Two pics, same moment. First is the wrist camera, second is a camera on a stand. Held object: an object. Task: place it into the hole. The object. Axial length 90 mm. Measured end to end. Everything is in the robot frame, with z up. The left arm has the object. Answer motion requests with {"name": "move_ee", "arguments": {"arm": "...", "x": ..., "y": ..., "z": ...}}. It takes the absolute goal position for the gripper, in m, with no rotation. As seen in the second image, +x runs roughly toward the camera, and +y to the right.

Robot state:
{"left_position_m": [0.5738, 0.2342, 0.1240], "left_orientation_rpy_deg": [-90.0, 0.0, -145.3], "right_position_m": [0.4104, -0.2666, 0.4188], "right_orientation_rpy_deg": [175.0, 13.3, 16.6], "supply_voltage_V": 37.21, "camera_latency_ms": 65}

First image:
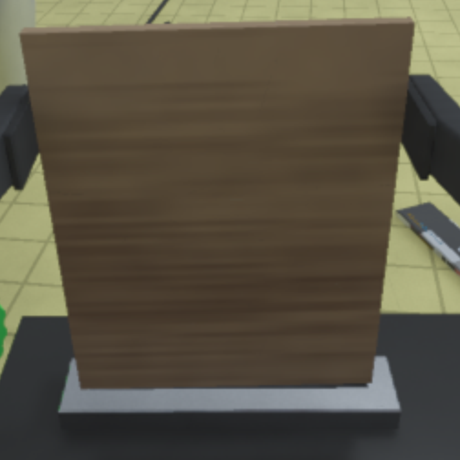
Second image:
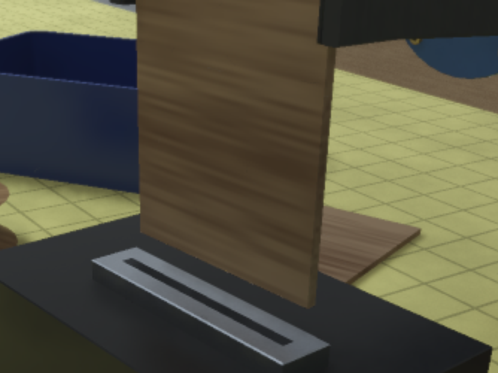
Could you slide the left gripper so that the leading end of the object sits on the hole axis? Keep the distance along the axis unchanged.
{"name": "move_ee", "arguments": {"arm": "left", "x": 0.5772, "y": 0.2283, "z": 0.1240}}

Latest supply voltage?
37.21 V
